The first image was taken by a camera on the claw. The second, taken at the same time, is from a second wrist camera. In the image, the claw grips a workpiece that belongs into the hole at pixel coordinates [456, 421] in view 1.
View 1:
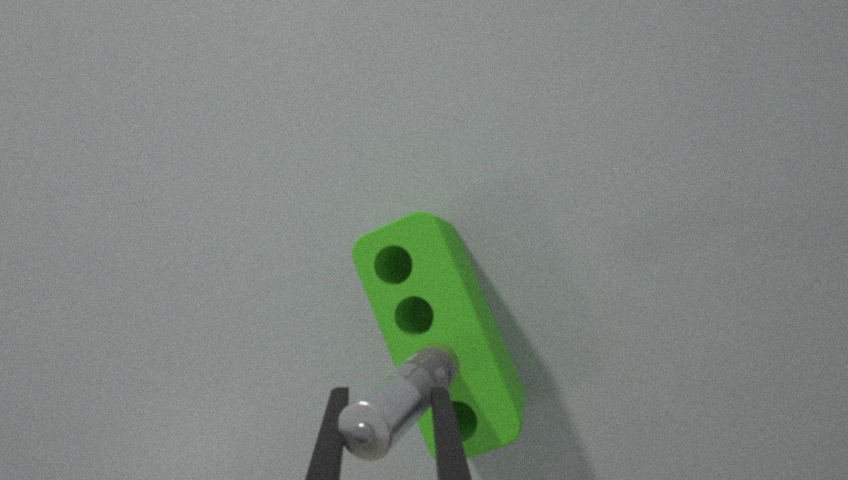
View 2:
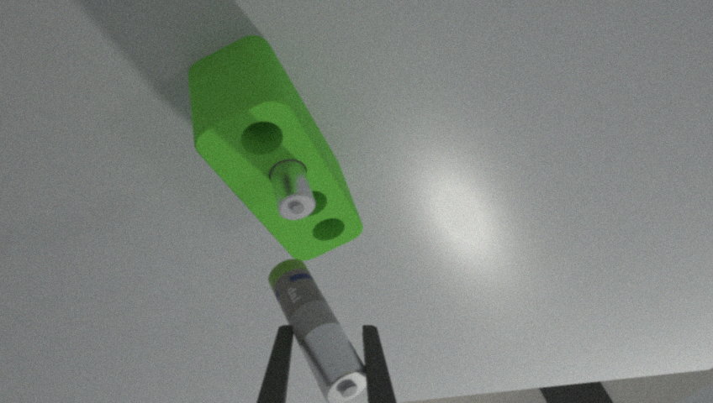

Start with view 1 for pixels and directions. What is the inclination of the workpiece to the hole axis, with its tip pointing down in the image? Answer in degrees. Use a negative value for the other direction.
-9.0
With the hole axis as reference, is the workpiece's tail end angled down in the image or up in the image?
down
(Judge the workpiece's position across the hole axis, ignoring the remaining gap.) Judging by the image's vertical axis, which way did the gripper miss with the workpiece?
Up
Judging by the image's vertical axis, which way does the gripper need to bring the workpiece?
Down
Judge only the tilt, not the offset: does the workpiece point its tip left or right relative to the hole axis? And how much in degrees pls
right, 10.4 deg
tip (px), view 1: (438,363)
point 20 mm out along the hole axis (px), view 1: (448,437)
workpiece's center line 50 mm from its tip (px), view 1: (363,432)
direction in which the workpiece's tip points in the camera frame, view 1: [0.37, -0.12, 0.92]
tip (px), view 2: (287,273)
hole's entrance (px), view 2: (262,138)
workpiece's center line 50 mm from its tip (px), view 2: (348,388)
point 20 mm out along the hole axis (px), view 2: (270,174)
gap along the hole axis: 41.5 mm
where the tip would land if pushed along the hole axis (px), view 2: (268,193)
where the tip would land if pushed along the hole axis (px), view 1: (457,345)
